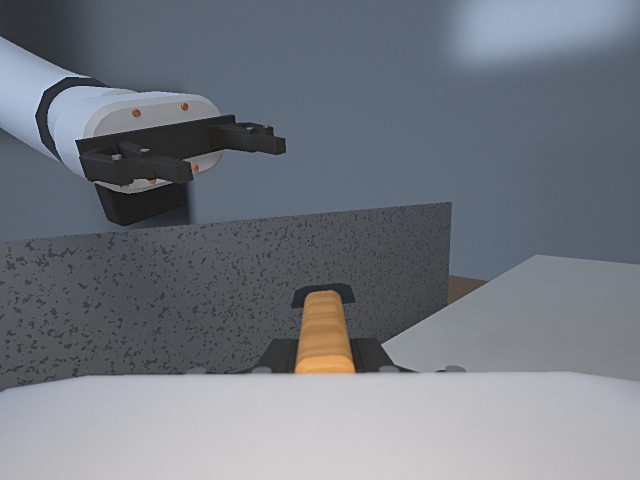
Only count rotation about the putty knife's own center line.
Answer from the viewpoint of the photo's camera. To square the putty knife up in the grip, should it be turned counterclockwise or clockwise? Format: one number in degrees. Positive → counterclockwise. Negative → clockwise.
-5

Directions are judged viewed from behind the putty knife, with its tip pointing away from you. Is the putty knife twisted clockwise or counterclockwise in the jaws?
Counterclockwise
